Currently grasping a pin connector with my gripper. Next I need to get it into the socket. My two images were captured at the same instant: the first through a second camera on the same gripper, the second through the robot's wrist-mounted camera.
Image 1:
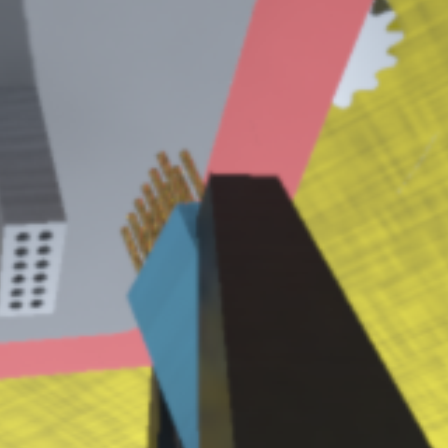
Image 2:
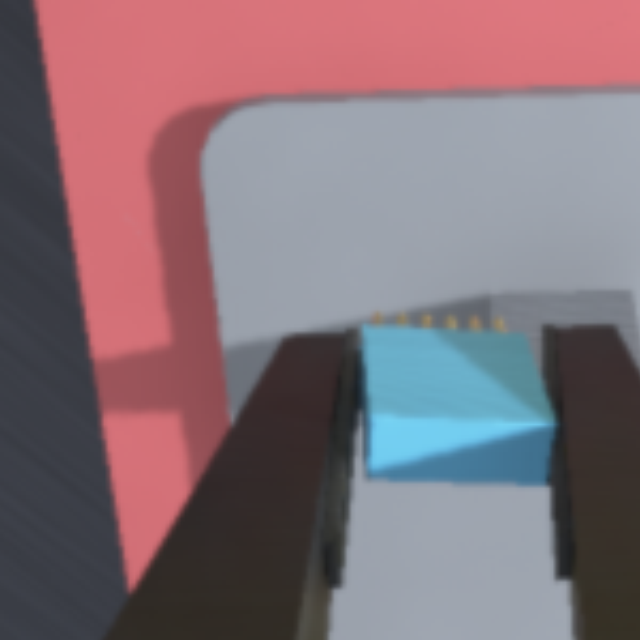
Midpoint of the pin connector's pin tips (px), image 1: [152, 192]
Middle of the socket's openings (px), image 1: [30, 271]
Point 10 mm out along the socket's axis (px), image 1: [43, 345]
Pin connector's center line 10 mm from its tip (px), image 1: [186, 272]
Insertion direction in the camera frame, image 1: [-0.13, -0.74, 0.66]
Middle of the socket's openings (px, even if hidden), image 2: [571, 414]
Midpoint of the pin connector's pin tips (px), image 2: [436, 330]
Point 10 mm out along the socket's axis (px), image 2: [576, 467]
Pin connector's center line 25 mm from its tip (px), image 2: [456, 432]
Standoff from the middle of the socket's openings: 1.4 mm
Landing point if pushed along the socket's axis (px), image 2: [437, 324]
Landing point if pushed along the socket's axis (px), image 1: [149, 182]
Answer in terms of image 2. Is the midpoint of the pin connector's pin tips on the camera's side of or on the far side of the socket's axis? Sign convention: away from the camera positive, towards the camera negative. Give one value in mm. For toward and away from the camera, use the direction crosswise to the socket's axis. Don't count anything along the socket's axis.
-11.7
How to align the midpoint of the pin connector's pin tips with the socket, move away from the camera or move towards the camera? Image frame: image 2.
Away
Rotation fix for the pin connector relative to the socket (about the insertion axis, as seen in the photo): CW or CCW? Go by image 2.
CCW
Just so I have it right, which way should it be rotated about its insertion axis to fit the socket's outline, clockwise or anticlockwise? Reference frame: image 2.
Anticlockwise
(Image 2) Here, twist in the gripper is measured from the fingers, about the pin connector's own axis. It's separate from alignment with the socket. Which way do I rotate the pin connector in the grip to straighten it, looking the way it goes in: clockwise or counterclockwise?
counterclockwise
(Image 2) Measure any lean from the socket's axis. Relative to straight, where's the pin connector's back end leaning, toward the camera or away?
It's leaning toward the camera.
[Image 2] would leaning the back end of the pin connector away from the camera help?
yes
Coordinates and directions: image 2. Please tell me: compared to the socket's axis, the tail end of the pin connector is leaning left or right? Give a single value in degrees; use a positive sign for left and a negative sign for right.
-6
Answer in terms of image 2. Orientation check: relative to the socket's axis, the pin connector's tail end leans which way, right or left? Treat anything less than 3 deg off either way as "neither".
Right
